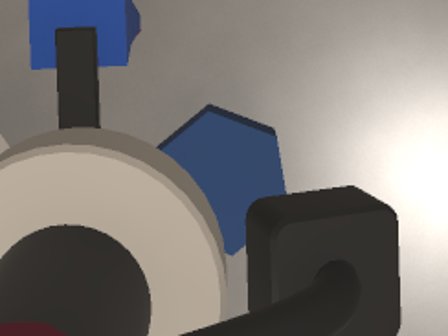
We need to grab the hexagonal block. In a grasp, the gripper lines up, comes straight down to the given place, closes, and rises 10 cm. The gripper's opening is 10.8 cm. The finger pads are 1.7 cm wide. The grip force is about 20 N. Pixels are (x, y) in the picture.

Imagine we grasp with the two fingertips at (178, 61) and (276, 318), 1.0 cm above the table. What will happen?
It's held firmly, and lifts cleanly.
